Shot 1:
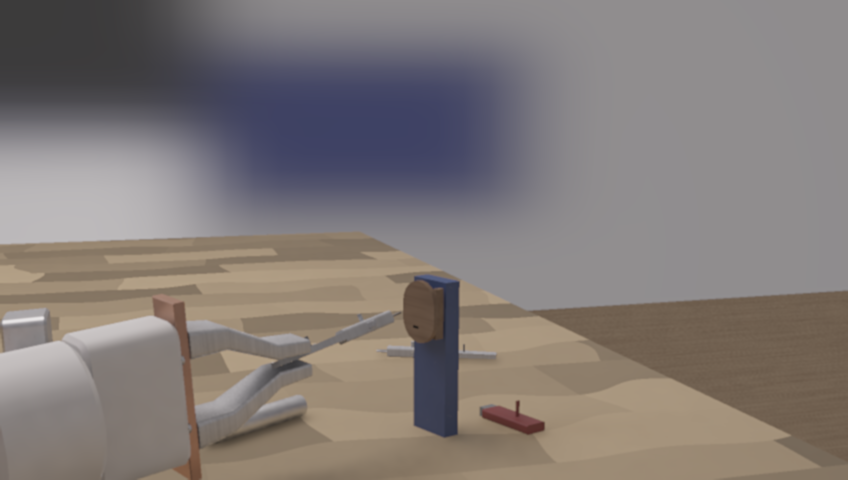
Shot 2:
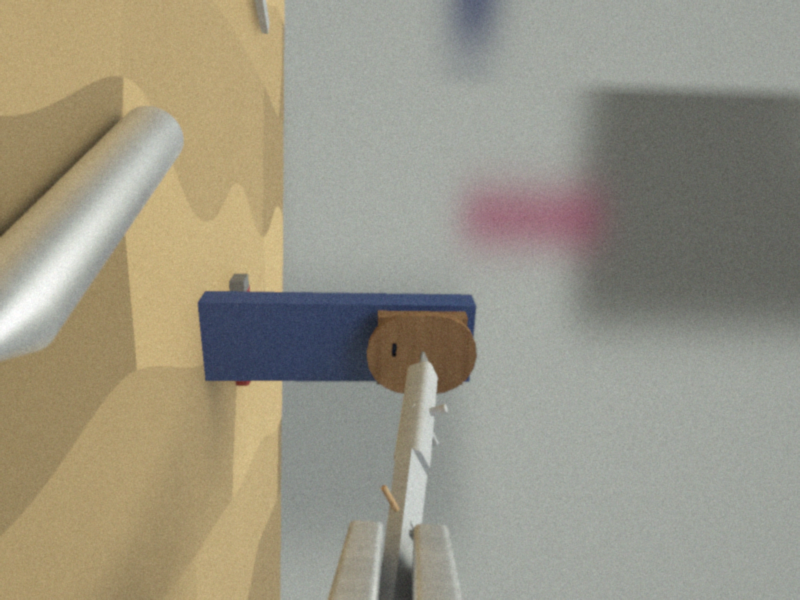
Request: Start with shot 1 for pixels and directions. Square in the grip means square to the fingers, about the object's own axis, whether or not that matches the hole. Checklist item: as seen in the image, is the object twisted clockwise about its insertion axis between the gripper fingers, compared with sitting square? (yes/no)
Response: No
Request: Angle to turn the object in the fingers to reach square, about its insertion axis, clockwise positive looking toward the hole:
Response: +24.9°
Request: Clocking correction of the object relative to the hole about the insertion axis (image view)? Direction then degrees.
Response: CW 25.0 deg
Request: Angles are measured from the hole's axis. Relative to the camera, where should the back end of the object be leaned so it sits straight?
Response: Away from the camera
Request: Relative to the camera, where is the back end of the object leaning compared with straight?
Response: Toward the camera
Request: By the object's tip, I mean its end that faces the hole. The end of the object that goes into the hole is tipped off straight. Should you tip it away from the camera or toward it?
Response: toward
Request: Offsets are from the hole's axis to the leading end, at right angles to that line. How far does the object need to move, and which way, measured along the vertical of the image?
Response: 9 mm toward the bottom
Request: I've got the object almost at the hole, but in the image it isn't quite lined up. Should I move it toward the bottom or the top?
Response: bottom
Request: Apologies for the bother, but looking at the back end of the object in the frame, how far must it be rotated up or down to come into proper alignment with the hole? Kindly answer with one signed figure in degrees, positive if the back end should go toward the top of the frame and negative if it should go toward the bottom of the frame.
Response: +10.4°
